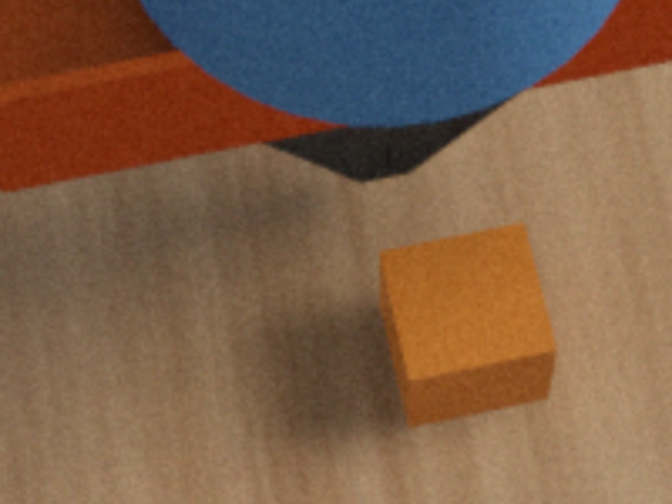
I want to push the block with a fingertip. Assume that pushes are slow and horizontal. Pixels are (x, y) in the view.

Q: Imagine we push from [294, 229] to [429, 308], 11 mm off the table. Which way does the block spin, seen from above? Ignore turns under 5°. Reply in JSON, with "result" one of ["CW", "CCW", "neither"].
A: {"result": "neither"}
